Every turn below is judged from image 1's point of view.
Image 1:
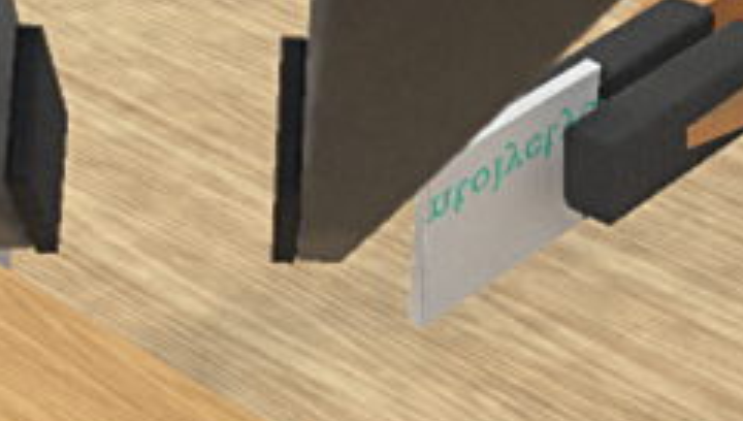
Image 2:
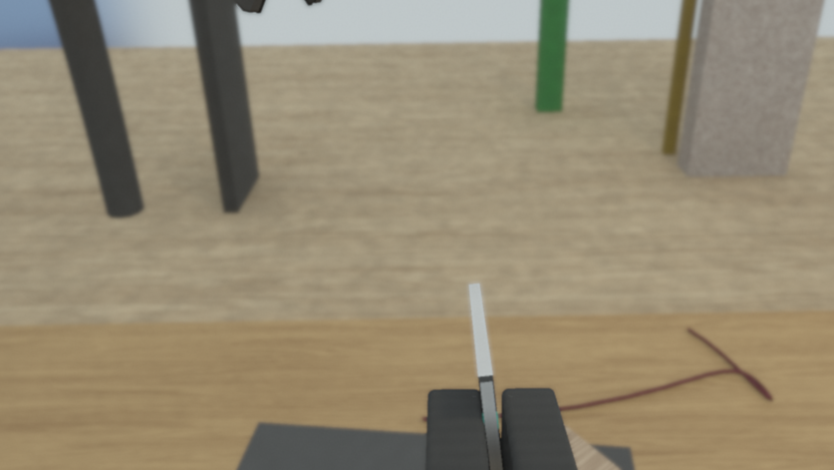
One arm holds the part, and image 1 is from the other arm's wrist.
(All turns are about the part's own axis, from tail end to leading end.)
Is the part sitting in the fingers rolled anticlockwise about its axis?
no
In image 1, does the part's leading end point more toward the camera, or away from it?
toward
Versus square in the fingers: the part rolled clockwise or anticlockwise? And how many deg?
6 degrees clockwise
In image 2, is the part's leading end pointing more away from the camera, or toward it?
away
